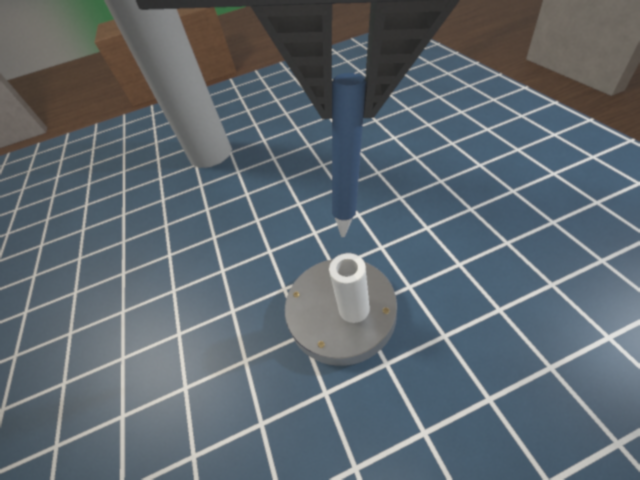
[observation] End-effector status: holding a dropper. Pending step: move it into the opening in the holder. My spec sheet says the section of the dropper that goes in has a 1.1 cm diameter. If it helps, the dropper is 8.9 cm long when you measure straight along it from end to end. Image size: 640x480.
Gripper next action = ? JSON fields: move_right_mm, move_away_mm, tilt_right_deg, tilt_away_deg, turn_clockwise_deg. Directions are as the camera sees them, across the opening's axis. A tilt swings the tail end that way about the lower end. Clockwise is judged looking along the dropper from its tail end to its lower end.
{"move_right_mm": -0.8, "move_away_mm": 2.7, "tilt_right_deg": -8, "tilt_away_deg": 0, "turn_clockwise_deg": 0}

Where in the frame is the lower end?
[343, 235]

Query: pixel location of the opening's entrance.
[347, 267]

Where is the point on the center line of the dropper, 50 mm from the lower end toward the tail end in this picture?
[345, 163]

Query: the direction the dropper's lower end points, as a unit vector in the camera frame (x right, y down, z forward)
[0.03, 0.66, 0.75]

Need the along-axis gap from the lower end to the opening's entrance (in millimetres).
35.1 mm

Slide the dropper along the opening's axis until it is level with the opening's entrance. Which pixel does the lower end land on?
[348, 270]
